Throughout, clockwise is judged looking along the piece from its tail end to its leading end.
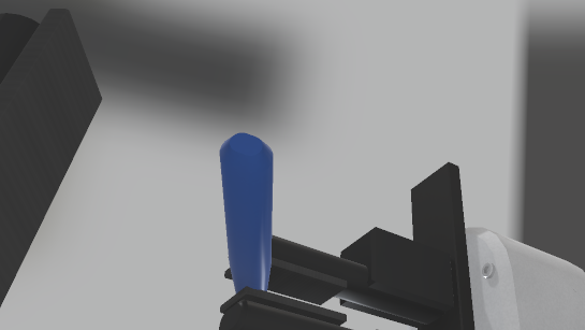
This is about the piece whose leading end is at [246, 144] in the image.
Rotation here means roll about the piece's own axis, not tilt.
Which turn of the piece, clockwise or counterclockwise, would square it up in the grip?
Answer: clockwise
